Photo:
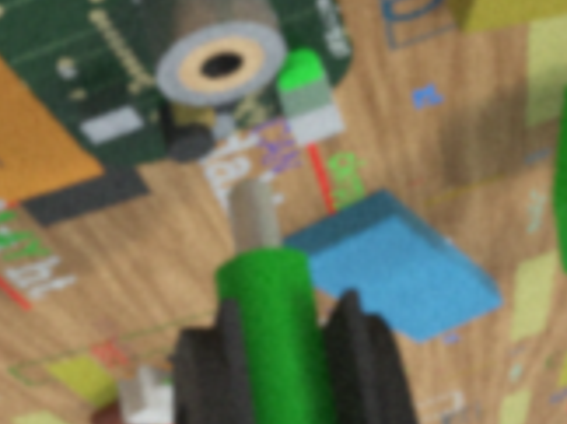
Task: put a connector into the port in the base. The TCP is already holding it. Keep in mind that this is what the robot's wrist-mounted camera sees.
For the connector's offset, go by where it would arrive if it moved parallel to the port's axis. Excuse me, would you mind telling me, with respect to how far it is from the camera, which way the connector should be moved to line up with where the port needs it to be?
Nearer the camera

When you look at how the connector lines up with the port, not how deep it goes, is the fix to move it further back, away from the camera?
No

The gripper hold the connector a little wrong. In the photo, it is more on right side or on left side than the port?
Left side

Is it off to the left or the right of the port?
left

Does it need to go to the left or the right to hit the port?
right

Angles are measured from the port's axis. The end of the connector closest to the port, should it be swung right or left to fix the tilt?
It should be swung left.
